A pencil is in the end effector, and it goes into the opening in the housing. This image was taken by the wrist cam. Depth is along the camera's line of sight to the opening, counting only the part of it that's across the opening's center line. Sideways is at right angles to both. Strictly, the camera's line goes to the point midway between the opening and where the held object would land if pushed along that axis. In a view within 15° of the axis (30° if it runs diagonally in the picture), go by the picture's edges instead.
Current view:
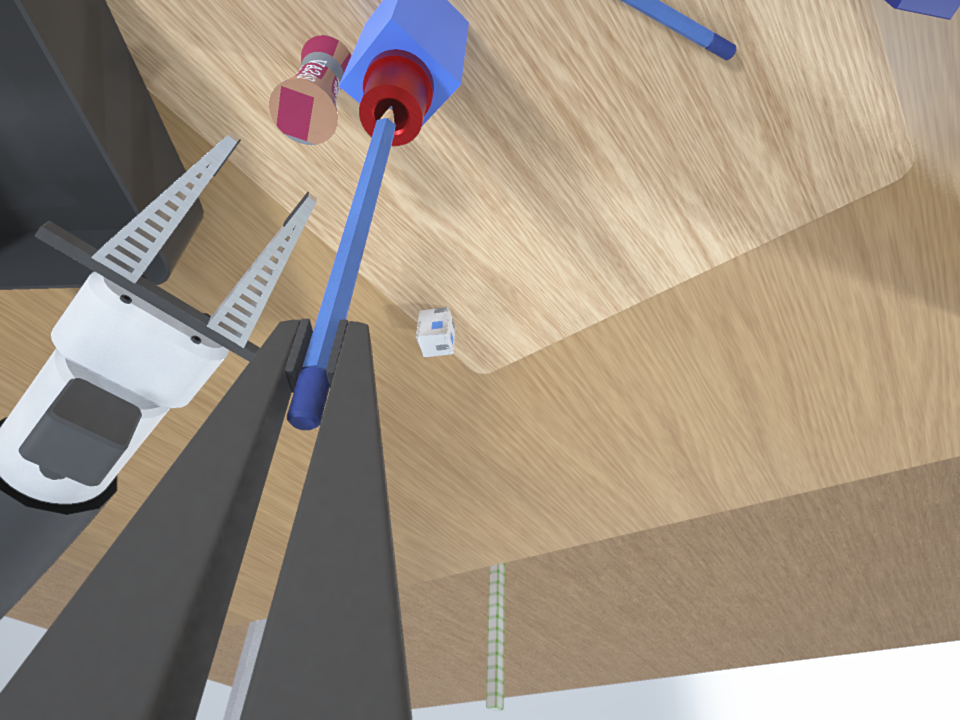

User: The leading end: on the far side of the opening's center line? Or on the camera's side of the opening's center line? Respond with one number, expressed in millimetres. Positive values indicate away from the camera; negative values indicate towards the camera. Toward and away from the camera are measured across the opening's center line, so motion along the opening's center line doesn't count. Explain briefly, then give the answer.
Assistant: Leading end at (391,107), opening at (390,116)
Gap along the axis ≈ 0.2 mm
Pushed straight in, it lands at (391,107)
Its miss has a component of 9.3 px towards the camera
Scale that way ≈ 2.47 px/mm
Offset = 9.3 / 2.47 = 3.8 mm
Final answer: -3.8

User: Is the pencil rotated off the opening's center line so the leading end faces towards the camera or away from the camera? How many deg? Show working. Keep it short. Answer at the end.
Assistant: Leading end at (391,107)
50 mm back along its center line: (369,184)
If it were straight, that would be at (370,179)
The difference has a component of 5.3 px away from the camera
At about 2.63 px/mm, that's 5.3 / 2.63 = 2.0 mm
Its tail end leans asin(2.0 / 50) = 2° that way, so its leading end points towards the camera
Final answer: towards, 2 degrees

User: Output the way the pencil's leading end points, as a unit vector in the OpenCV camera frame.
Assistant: [0.05, -0.77, 0.64]

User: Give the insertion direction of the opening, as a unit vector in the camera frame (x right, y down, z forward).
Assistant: [0.03, -0.74, 0.67]

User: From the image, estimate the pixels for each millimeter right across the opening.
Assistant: 2.7

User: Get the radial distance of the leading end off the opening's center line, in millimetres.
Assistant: 3.8 mm
